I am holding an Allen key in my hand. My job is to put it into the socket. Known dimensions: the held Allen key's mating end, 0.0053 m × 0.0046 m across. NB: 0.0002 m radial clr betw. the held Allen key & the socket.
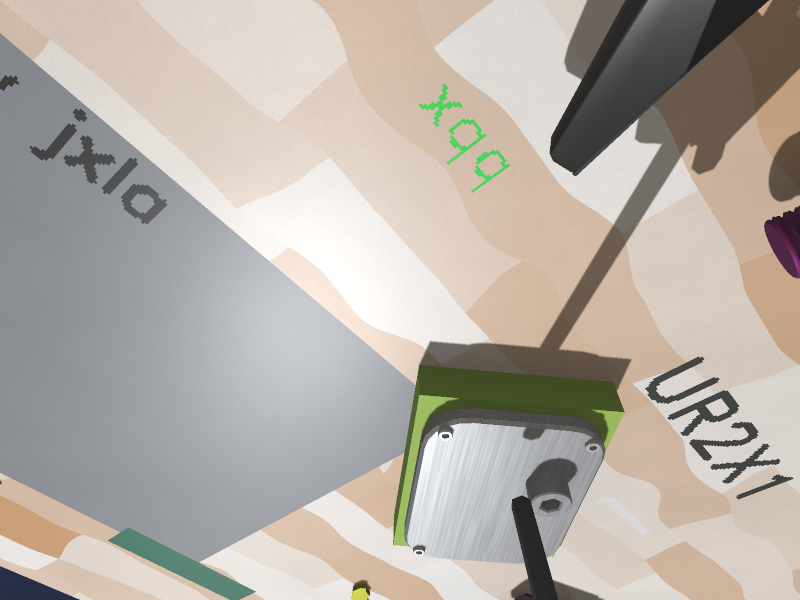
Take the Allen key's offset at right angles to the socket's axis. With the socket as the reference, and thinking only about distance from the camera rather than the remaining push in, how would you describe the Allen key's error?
Closer to the camera than the target

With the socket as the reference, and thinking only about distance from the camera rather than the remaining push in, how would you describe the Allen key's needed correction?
Further from the camera

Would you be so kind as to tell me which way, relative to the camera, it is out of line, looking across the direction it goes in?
Toward the camera

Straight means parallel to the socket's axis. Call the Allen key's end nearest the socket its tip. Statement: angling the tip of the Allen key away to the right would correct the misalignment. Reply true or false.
true

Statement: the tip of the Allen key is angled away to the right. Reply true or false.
false

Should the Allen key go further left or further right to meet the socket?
right

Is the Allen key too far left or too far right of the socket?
left

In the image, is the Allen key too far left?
Yes

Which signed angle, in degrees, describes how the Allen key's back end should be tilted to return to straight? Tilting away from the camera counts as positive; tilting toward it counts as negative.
+10°

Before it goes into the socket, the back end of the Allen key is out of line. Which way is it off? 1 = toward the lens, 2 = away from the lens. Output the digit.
1
